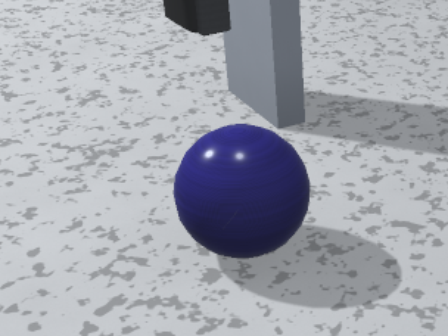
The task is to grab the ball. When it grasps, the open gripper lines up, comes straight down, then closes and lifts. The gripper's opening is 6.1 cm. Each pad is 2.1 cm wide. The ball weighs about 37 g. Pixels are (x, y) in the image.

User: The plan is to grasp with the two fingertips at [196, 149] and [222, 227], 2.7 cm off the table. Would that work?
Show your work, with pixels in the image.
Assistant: Way in: clear.
The fingers overlap it by 2.2 cm from their tips.
Width at the pads: 4.7 cm
Once gripped, the pads press on it about 10° from head-on.
Weight: about 37 g
Center of mass: [242, 191], 1.2 cm horizontally from the middle of where it's gripped
The pads can hold that.
Answer: Yes.
